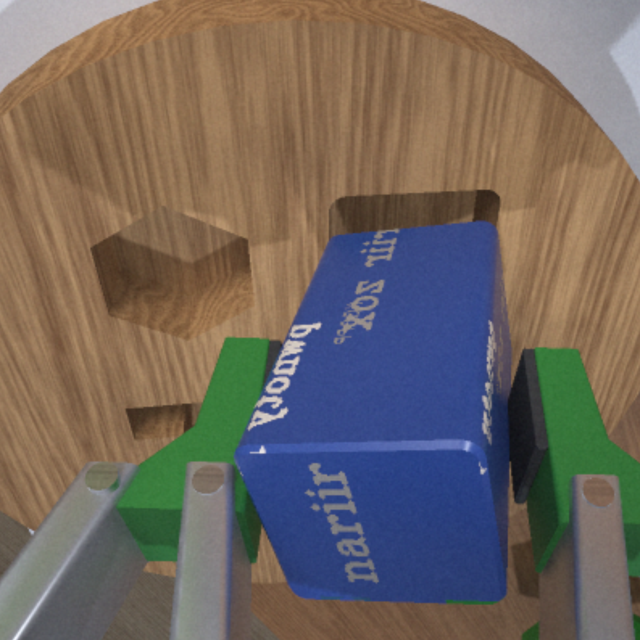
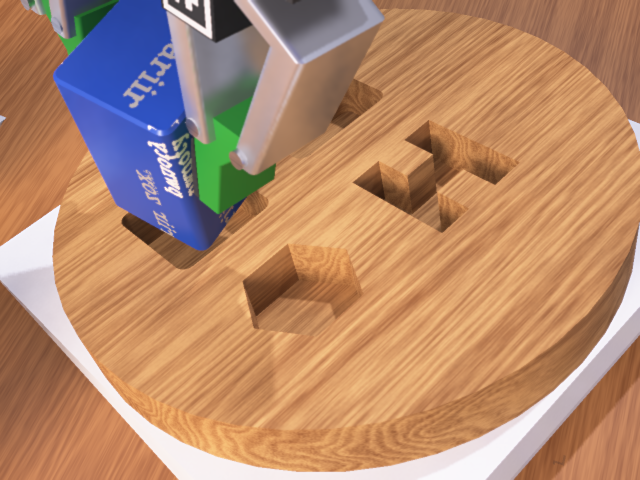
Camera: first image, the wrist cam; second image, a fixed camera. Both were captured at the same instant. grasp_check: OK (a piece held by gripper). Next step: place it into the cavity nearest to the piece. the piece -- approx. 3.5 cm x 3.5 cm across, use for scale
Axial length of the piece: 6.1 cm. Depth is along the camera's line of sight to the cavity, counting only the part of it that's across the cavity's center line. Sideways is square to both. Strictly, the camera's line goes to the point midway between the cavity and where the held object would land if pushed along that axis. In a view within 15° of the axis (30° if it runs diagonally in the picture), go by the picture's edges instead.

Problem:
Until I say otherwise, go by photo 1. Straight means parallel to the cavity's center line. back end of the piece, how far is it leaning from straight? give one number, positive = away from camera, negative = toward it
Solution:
-10°
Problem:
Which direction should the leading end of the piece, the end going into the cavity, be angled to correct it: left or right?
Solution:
left
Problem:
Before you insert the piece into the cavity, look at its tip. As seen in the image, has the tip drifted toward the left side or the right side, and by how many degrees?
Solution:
The right side, 15 degrees
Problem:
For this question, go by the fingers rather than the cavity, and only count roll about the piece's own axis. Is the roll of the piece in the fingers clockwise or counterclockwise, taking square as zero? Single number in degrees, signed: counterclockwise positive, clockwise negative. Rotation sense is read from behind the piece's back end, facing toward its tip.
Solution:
13
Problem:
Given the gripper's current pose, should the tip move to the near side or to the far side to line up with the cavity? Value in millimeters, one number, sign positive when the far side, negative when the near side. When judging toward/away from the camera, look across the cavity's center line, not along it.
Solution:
-3
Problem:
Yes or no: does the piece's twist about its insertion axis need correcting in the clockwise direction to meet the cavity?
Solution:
Yes
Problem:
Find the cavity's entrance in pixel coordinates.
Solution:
[411, 264]
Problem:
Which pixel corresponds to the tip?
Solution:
[422, 299]
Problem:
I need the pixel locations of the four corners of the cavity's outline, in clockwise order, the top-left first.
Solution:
[328, 197], [503, 188], [480, 320], [330, 331]
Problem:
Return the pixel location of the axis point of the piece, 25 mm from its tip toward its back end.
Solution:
[406, 374]
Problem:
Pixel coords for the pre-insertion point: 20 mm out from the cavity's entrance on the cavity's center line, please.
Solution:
[429, 324]
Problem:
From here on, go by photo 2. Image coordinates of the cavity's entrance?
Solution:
[194, 211]
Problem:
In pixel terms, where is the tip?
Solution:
[190, 185]
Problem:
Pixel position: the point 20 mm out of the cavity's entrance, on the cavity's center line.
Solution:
[174, 164]
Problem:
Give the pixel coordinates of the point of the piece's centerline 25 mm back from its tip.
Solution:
[176, 139]
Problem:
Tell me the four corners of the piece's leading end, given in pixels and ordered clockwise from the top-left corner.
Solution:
[178, 123], [265, 168], [204, 252], [114, 202]
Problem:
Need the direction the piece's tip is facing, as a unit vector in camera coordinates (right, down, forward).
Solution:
[0.02, 0.45, 0.89]
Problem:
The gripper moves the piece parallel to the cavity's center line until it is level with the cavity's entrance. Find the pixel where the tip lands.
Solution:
[199, 205]
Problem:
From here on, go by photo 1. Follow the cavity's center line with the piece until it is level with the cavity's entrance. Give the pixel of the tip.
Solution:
[414, 273]
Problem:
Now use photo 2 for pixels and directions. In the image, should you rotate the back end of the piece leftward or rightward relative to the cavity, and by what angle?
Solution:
Leftward, 2°
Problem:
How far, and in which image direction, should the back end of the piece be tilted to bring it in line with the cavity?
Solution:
2° to the left
